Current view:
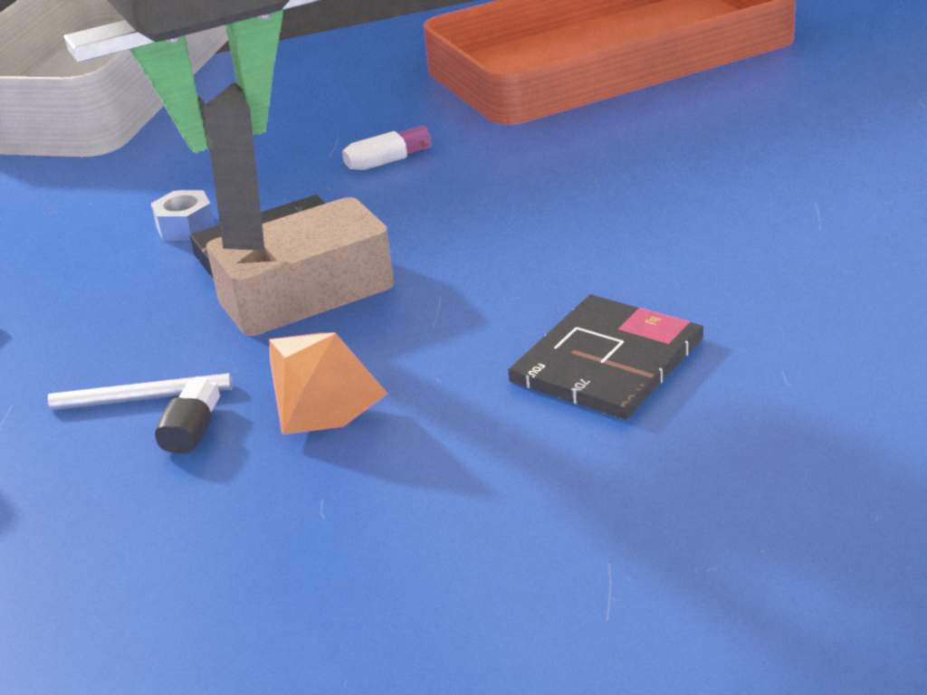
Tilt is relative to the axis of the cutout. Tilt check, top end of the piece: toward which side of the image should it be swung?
Left
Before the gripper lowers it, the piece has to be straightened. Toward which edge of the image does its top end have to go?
Left
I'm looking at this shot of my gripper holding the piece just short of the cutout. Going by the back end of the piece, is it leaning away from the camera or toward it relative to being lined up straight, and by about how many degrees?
Toward the camera, 15°
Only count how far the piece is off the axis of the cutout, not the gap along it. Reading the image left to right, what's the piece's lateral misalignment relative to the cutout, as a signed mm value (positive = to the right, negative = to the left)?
-4 mm
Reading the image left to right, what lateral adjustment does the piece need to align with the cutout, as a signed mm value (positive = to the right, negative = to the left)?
+4 mm
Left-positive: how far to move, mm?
-4 mm
